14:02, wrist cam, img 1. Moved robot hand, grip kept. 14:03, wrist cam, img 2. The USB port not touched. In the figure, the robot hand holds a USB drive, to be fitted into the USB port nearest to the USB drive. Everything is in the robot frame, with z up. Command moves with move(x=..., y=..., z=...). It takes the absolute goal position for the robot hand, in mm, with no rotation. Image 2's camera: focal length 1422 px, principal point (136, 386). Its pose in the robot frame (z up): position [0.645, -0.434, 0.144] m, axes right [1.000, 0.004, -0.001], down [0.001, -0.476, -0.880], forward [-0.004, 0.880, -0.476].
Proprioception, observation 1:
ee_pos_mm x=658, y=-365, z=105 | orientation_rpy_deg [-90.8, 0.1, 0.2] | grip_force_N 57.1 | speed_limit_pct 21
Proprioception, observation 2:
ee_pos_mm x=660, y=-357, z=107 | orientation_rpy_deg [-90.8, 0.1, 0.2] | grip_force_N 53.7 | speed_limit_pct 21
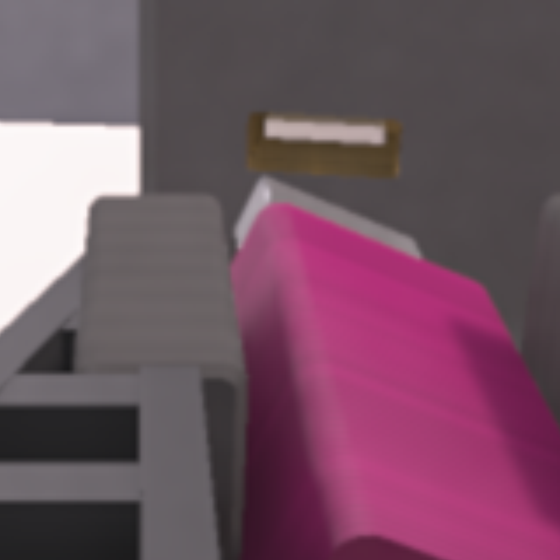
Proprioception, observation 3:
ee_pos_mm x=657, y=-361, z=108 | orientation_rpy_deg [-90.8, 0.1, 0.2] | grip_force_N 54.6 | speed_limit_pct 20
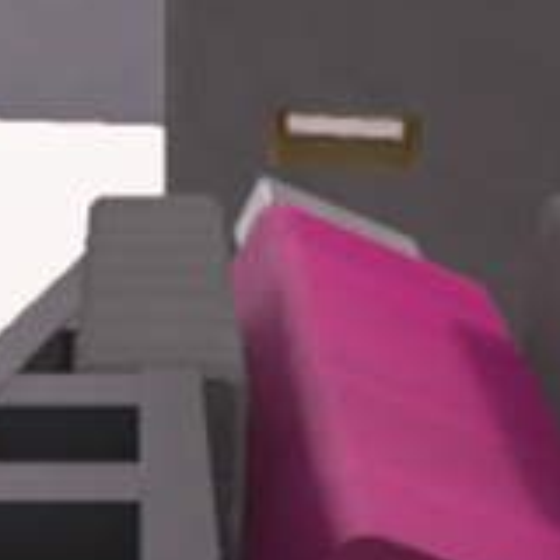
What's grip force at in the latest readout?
54.6 N

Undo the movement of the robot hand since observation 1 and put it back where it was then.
move(x=658, y=-365, z=105)

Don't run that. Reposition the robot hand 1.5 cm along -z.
move(x=657, y=-361, z=93)
